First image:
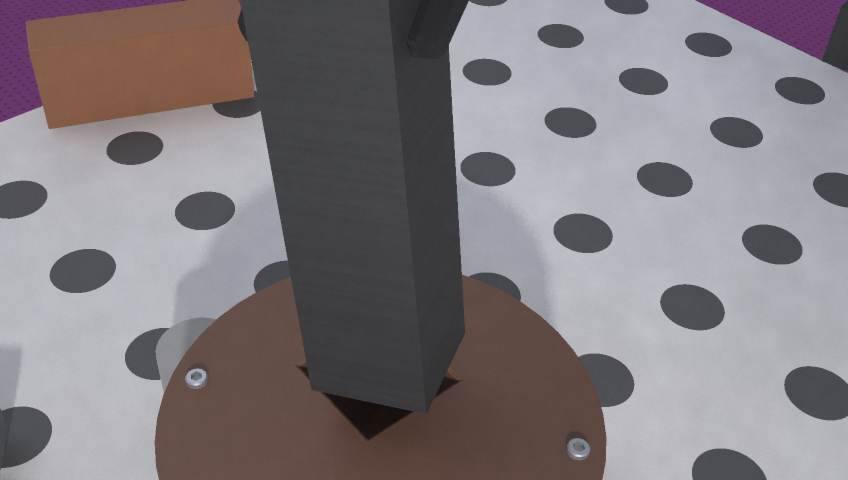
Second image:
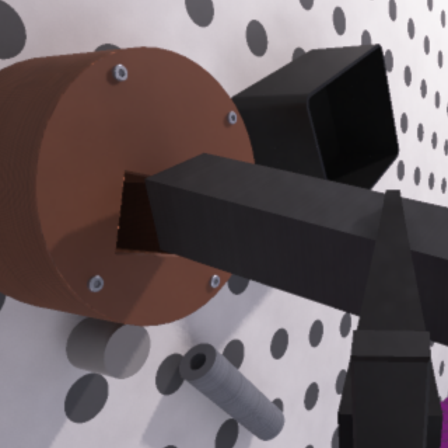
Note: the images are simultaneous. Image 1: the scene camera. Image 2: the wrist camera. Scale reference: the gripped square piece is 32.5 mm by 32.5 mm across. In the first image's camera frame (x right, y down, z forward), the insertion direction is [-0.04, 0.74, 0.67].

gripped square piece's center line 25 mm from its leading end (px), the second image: [227, 212]
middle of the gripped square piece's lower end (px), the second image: [182, 200]
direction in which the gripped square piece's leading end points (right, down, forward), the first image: [0.07, 0.81, 0.58]
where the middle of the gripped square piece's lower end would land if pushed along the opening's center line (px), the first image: [389, 392]
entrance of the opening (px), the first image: [378, 371]
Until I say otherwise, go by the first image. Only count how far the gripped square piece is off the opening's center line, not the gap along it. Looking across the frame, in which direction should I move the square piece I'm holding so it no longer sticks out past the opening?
To the left.
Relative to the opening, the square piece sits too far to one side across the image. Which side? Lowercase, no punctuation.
right
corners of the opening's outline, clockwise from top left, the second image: [126, 172], [185, 184], [177, 254], [117, 252]
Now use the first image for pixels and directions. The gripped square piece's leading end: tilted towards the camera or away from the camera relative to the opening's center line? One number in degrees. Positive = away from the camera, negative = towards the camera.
-7
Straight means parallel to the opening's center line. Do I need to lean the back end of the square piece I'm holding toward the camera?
Yes.
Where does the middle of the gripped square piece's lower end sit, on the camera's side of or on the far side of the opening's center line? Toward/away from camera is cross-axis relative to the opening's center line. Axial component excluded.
camera's side
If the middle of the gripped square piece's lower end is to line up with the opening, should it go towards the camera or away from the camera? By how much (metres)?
0.0076 m away
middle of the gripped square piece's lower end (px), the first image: [390, 360]
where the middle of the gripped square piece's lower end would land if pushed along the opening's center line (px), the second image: [159, 198]
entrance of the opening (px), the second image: [153, 216]
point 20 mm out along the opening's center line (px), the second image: [187, 218]
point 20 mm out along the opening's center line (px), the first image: [379, 324]
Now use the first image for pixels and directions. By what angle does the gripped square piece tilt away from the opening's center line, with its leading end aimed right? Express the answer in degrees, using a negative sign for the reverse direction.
6
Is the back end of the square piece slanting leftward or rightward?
It slants leftward.
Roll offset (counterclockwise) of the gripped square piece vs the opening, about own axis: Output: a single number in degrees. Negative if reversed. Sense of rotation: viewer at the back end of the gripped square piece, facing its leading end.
30
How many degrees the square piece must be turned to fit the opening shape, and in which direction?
30° clockwise
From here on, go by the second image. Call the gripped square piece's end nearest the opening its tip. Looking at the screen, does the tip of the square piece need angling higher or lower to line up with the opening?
Lower
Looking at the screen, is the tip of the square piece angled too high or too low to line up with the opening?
Too high
